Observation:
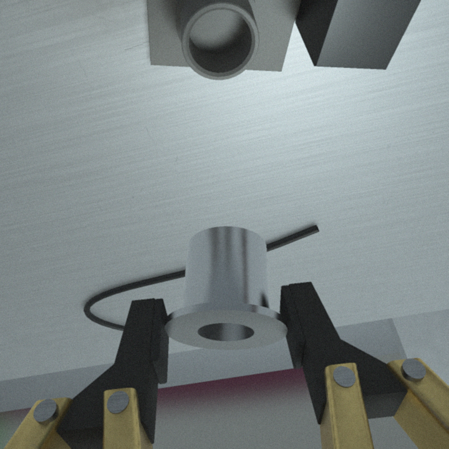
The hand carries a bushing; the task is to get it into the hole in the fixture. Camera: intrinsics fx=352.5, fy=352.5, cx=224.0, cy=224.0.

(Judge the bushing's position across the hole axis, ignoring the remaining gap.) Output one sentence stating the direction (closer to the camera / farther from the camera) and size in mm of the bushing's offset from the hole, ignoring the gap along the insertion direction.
The bushing is 20.6 mm farther from the camera.
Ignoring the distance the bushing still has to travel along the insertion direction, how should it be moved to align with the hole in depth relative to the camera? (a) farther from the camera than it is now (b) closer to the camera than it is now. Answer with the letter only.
b
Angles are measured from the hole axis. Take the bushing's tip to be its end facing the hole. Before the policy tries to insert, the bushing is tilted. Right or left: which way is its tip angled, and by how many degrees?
Right, 6 degrees
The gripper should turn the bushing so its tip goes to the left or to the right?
So the tip goes to the left.
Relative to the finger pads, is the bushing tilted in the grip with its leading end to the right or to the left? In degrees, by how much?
Right, 6°
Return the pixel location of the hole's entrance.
(220, 45)
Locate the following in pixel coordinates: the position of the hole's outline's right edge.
(252, 40)
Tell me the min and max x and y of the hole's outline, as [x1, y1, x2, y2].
[189, 11, 252, 74]
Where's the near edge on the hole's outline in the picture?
(216, 11)
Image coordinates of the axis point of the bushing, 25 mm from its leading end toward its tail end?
(225, 324)
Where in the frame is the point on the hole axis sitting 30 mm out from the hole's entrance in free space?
(228, 88)
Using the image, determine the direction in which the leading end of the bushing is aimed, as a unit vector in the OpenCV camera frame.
[0.02, -0.82, 0.57]
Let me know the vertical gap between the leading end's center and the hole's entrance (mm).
84.1 mm
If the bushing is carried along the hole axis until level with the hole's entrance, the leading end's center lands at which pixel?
(208, 91)
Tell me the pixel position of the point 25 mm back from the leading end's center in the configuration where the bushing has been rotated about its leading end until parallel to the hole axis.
(236, 324)
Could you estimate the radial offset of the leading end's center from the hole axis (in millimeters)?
22.1 mm
